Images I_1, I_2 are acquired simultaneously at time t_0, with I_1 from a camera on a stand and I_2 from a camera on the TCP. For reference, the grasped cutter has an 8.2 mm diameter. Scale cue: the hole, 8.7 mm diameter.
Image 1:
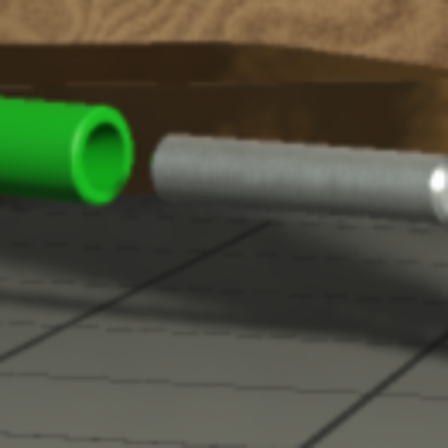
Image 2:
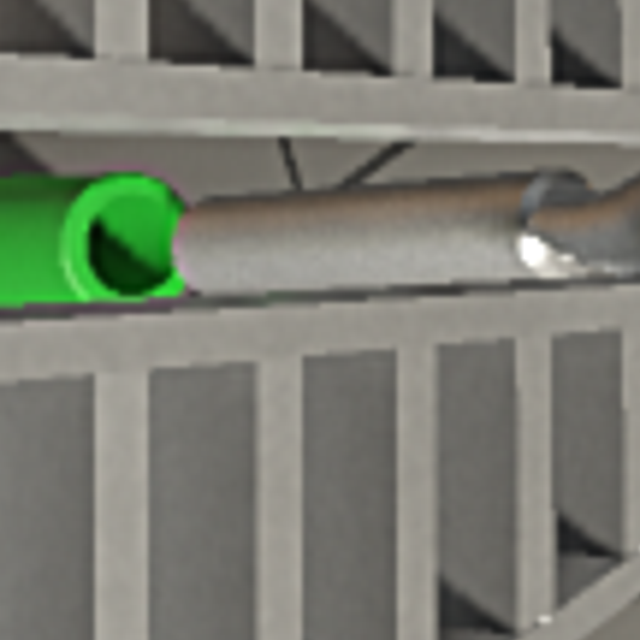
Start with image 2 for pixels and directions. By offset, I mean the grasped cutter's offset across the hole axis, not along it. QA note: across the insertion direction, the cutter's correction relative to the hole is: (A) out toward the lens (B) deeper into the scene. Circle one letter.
A
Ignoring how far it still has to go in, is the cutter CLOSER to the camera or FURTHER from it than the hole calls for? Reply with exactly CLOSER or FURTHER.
FURTHER
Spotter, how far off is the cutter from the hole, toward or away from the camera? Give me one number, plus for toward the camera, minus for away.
-1 mm
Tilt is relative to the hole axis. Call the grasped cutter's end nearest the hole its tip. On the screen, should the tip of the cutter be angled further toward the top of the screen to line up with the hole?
Yes
